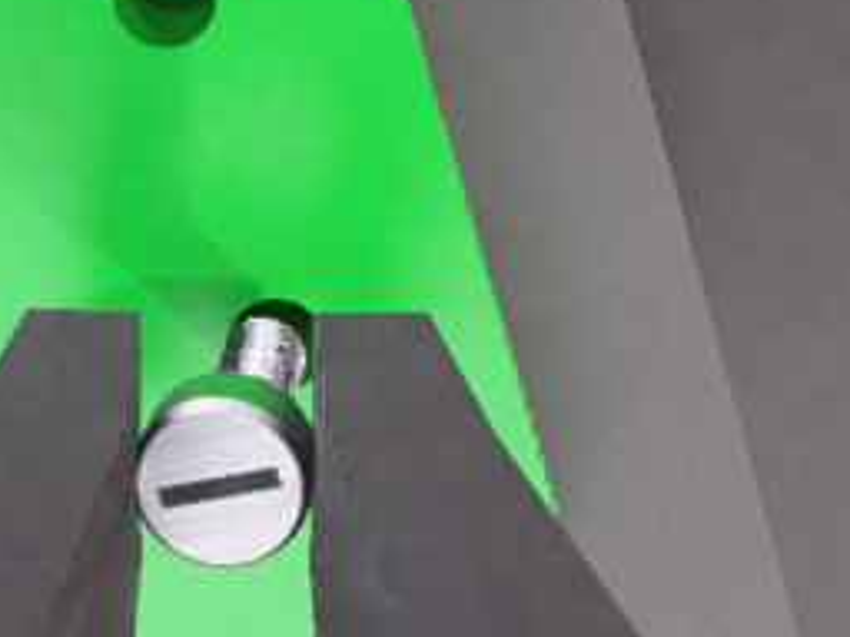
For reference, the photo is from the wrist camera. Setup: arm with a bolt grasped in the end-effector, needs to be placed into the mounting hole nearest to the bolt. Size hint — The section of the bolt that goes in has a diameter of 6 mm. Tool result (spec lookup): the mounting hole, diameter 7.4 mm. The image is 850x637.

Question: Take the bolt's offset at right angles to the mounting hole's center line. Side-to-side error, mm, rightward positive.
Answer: -0.8 mm

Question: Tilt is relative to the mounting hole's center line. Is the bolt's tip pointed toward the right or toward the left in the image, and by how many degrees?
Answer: Toward the right, 5.7°
